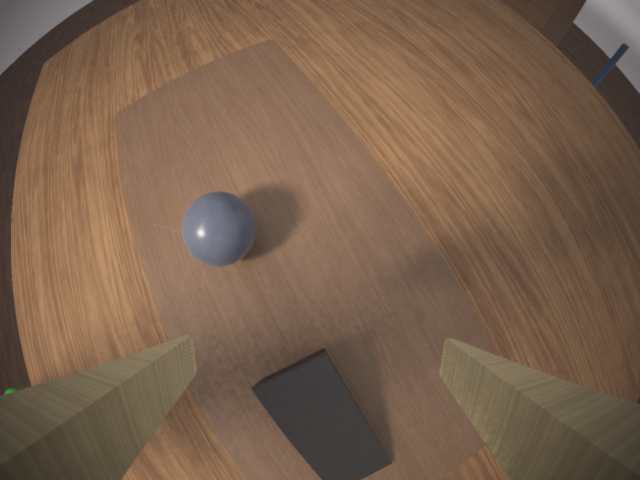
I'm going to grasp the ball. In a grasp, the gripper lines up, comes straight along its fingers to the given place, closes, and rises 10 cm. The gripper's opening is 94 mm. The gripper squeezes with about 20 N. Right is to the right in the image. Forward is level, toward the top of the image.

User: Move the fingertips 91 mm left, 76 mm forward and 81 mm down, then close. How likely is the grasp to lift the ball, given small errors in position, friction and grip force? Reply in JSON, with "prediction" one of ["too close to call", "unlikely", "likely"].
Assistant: {"prediction": "likely"}

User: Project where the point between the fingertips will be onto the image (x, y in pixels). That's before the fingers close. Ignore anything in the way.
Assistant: (194, 234)
